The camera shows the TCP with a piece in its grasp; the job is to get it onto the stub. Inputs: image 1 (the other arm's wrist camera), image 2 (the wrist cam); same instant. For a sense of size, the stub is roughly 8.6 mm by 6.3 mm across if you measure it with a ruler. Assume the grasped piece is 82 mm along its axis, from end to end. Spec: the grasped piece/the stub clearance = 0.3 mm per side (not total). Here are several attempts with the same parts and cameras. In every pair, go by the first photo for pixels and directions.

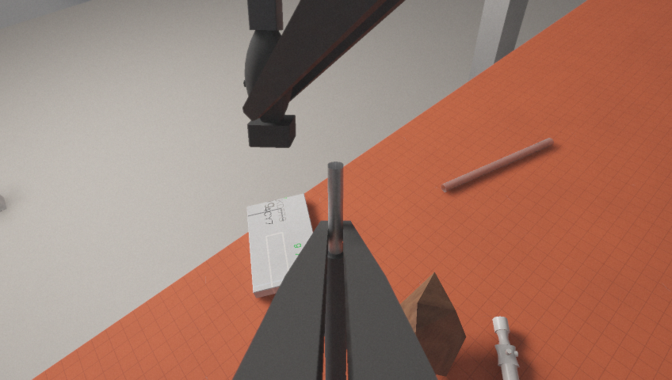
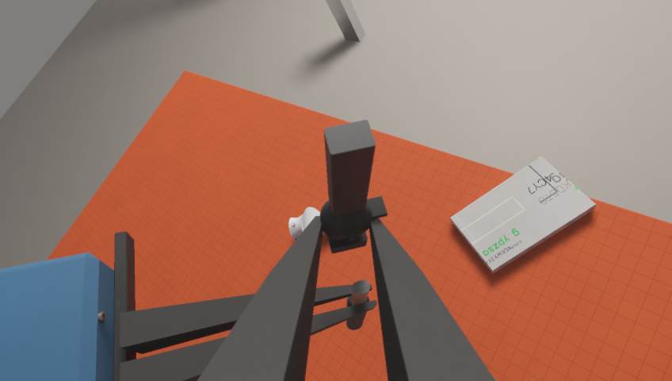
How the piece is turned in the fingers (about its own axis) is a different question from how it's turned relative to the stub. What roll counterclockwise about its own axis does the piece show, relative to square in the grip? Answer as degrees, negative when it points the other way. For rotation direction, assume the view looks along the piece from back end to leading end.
+14
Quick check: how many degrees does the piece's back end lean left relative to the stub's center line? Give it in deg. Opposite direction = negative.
-1
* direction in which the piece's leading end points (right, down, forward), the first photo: [-0.02, 0.91, 0.42]

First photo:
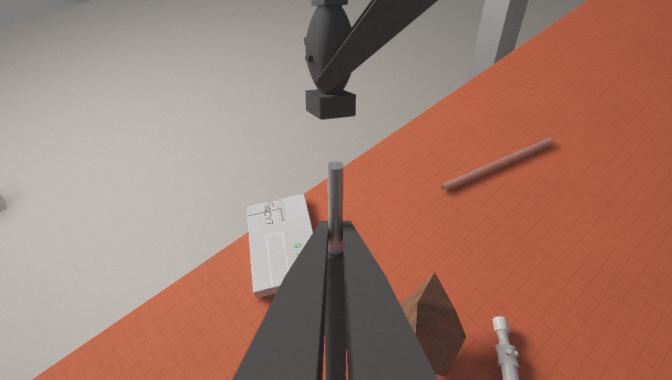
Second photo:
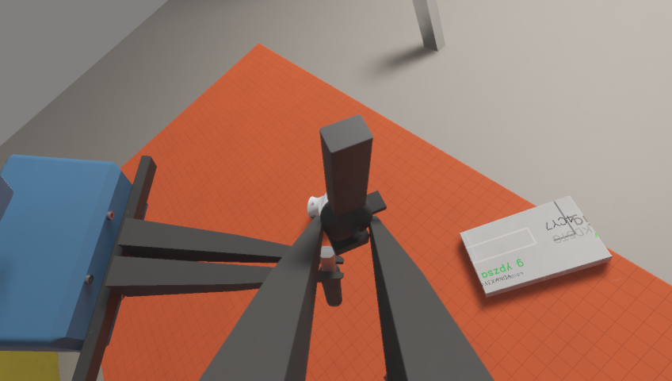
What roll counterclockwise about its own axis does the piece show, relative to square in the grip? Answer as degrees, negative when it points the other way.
+24
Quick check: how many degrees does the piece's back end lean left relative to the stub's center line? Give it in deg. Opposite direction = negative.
0
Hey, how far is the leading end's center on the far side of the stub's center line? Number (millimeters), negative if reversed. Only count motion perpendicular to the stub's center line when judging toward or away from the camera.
+10.7
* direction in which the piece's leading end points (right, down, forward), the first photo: [0.00, 0.90, 0.43]

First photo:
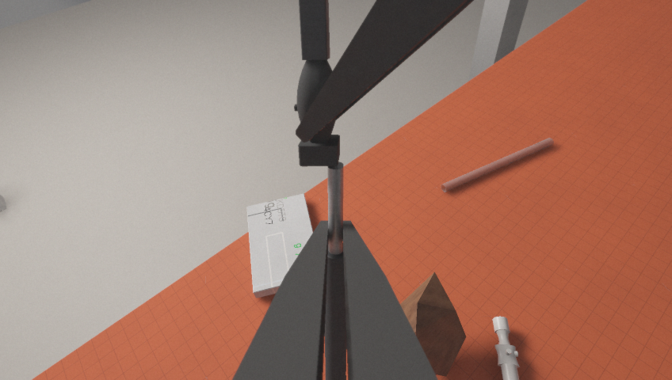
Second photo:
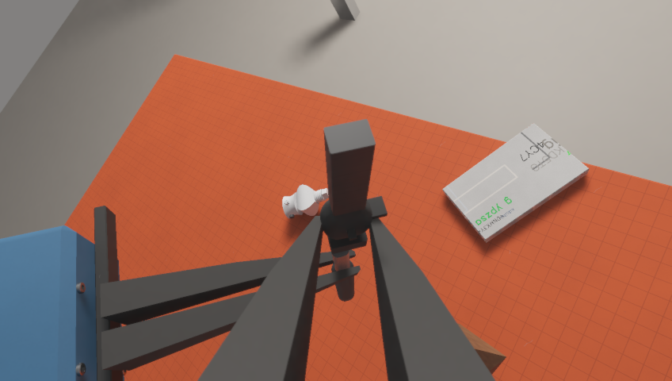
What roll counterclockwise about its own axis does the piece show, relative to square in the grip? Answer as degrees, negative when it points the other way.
+14
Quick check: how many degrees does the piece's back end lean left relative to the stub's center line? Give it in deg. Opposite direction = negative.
+1
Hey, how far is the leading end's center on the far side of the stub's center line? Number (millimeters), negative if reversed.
+4.8
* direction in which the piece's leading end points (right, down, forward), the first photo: [0.02, 0.92, 0.39]

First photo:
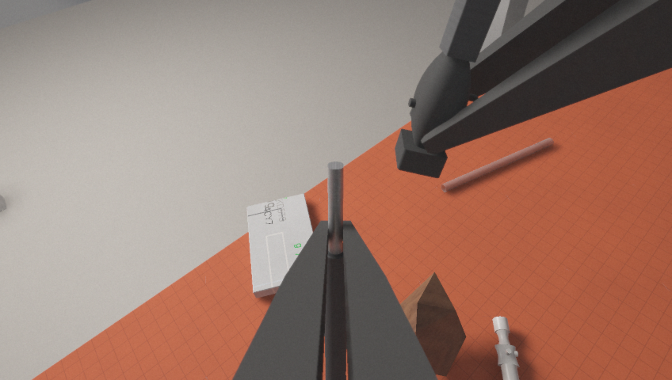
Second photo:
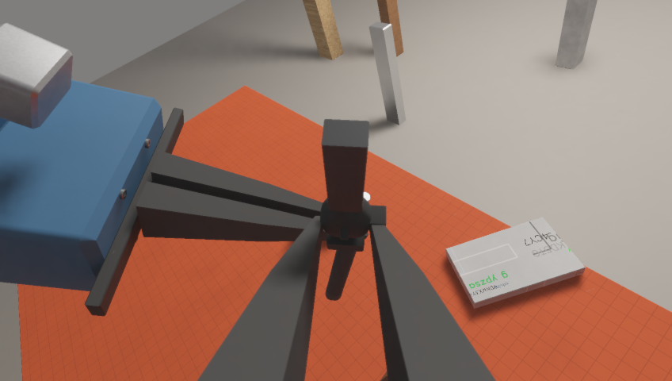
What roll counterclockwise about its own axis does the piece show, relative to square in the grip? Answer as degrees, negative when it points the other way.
-4
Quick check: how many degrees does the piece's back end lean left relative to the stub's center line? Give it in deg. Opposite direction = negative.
-12
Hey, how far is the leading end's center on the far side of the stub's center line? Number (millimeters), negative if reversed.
-6.9
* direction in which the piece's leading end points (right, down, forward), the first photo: [-0.20, 0.81, 0.55]

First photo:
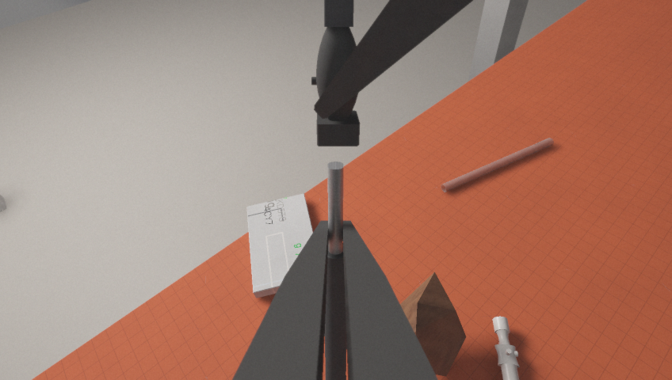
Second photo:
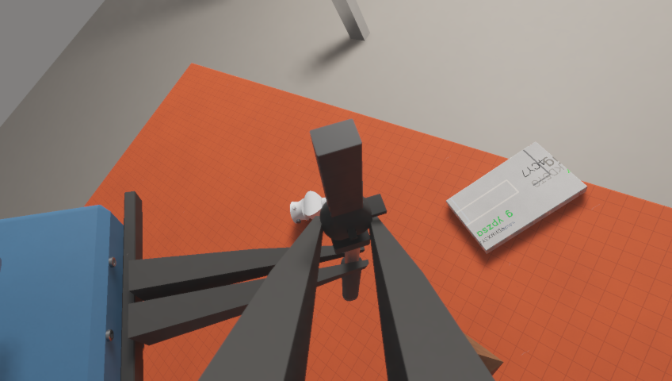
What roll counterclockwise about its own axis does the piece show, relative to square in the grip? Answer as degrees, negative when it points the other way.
+17
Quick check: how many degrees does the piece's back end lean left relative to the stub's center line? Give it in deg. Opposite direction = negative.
0
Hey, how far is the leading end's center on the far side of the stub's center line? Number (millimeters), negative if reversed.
-2.3
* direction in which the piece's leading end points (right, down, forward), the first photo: [0.00, 0.88, 0.47]

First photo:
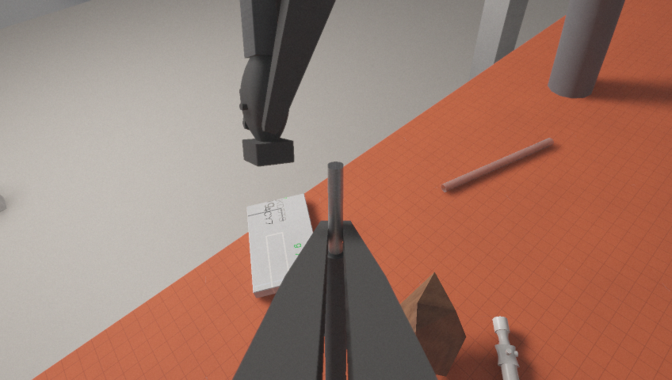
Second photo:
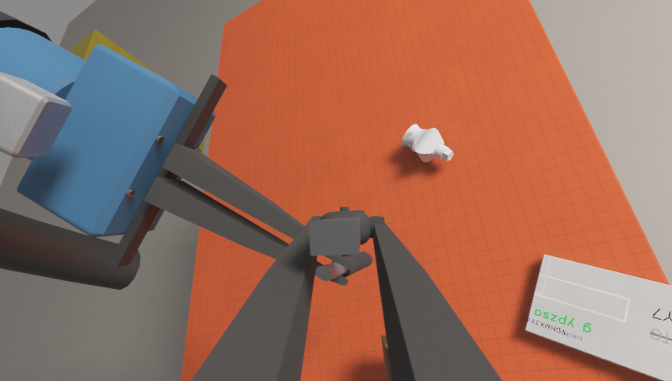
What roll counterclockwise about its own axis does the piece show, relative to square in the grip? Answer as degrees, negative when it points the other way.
+3
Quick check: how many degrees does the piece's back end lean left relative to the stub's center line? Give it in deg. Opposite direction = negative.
0
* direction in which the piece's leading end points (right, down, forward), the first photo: [0.02, 0.96, 0.27]
